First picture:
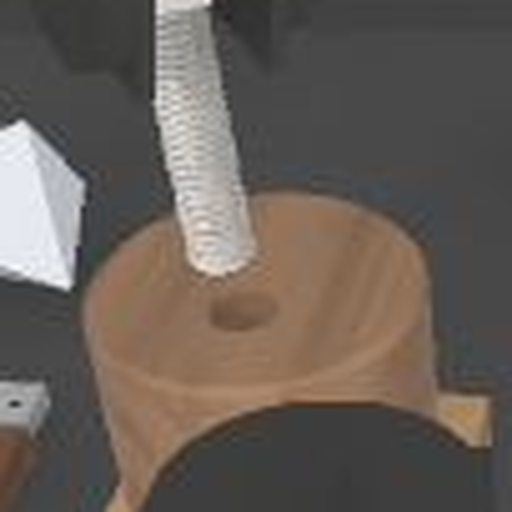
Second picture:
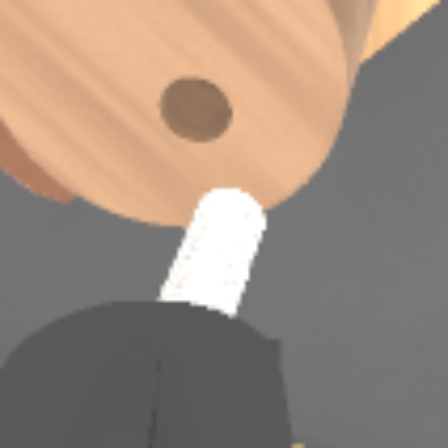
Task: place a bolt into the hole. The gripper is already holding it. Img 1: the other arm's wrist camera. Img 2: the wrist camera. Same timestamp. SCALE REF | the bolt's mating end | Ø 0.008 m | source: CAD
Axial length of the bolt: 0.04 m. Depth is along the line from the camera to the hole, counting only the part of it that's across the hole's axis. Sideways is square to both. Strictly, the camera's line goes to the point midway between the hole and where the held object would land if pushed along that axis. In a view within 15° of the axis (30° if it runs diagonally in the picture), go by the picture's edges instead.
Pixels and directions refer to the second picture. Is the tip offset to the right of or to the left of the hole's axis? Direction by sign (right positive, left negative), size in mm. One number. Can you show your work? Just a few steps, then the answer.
Tip at [231, 214], hole at [195, 110]
Gap along the axis ≈ 15.1 mm
Pushed straight in, it lands at [258, 147]
Its miss has a component of 72.8 px right
Scale that way ≈ 8.12 px/mm
Offset = 72.8 / 8.12 = 9.0 mm
Answer: 9.0
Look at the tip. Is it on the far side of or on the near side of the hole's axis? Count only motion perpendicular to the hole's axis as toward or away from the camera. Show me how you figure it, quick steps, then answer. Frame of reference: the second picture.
The second picture: tip at [231, 214], hole at [195, 110]
The first picture: tip at [222, 255], hole at [242, 310]
Let g be the gap along the axis, d the offset away from the second picture's camera, and s the offset to the right in the second picture
s ≈ 9.0 mm
In the second picture it looks 8.8 mm out along the axis: 0.55 g + 0.84 d - 0.05 s = 8.8
In the first picture it looks 7.0 mm out along the axis: 0.81 g + 0.01 d - 0.59 s = 7.0
Solving: g = 15.2 mm, d = 1.1 mm
Answer: Far side
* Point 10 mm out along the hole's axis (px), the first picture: [232, 248]
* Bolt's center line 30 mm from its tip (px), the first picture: [174, 30]
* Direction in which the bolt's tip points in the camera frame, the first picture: [0.07, 0.78, 0.62]
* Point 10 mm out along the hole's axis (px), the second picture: [174, 152]
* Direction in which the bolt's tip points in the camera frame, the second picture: [0.20, -0.61, 0.77]
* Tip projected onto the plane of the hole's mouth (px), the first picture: [238, 353]
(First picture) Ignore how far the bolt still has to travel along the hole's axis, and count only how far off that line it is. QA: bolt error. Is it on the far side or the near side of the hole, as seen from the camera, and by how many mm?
Near side, 8.9 mm
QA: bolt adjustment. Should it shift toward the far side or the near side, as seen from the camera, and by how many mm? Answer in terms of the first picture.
Far side, 8.9 mm
